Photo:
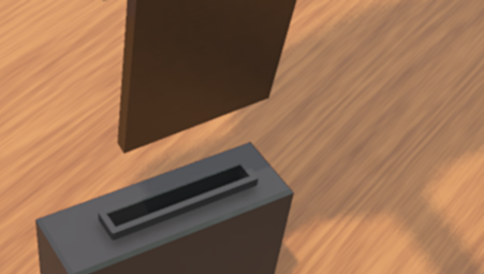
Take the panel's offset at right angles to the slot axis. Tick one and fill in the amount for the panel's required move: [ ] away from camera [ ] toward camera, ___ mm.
Away from camera, 4.7 mm

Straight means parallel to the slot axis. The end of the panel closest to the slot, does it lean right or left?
It leans left.

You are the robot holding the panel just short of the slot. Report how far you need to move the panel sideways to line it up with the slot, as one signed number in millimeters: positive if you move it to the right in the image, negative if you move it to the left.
-1.8 mm

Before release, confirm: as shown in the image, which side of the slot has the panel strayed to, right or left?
Right

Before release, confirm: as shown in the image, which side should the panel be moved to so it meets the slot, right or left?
Left

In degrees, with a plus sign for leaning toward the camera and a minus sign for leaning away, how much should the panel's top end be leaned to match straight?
-9°

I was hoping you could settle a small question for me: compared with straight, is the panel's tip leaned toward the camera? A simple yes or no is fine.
No
